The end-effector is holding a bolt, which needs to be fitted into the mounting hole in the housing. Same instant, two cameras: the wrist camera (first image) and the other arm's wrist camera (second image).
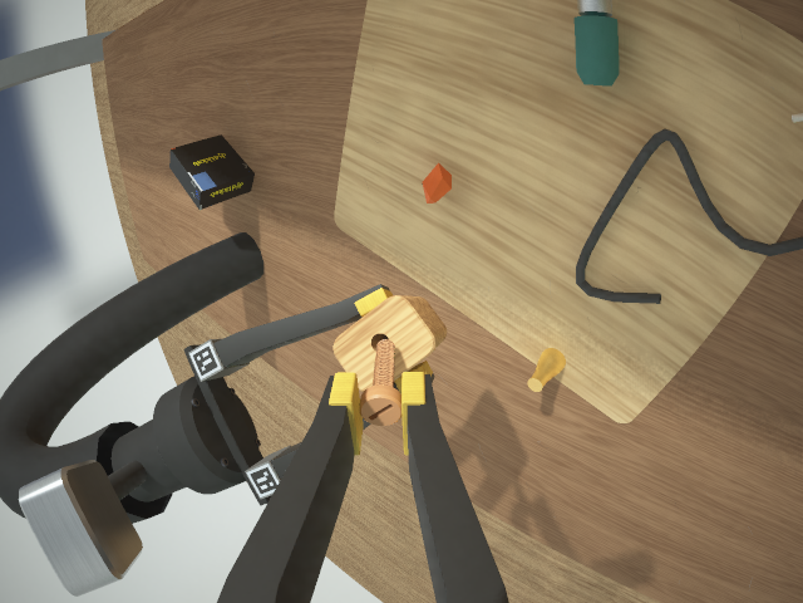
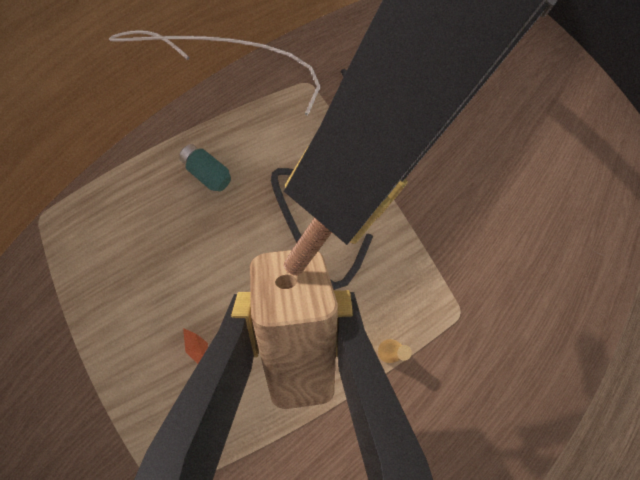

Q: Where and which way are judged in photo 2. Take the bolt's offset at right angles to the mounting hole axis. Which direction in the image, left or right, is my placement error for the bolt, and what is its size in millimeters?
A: Right, 2.9 mm
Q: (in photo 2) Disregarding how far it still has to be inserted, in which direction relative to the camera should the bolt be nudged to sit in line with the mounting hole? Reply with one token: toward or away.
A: toward
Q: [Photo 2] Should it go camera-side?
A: Yes.
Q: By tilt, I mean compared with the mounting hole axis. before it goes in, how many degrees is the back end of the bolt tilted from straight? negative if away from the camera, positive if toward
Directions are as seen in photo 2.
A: +10°
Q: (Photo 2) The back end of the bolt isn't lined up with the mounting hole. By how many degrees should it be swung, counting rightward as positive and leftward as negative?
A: -29°
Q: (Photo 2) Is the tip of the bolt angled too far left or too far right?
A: Too far left
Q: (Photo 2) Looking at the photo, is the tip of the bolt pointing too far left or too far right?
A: It's pointing too far left.
